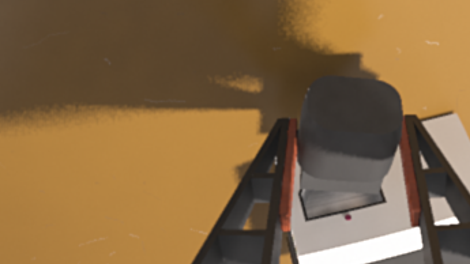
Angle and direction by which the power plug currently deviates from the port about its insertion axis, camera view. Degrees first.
14° clockwise
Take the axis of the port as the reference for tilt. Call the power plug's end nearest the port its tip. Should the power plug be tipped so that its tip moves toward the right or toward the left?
Its tip should move toward the right.
